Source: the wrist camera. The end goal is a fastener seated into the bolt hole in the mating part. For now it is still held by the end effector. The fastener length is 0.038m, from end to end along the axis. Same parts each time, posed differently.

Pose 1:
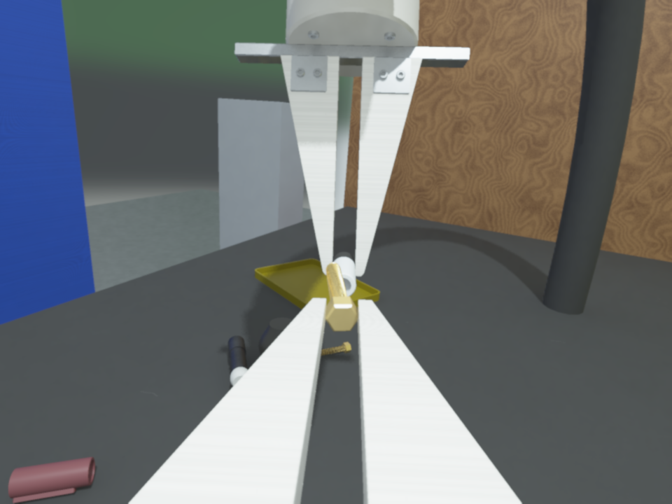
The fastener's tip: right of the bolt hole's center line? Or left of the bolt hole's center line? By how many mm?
left, 4.5 mm
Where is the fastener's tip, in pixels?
[333, 268]

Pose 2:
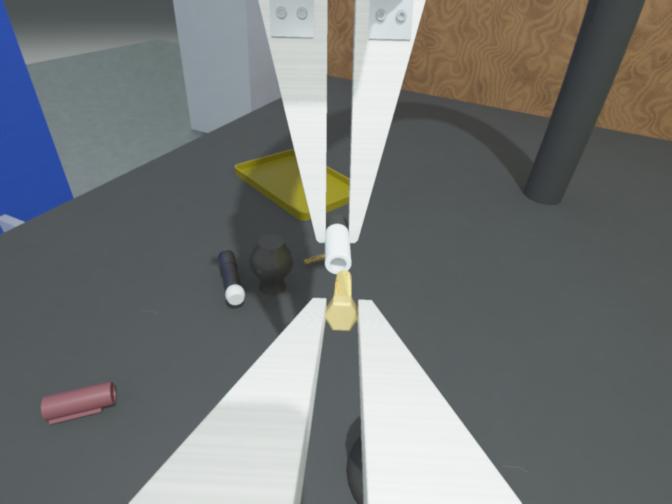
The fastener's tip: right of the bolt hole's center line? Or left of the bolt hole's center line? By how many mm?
right, 2.1 mm
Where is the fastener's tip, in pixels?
[343, 276]
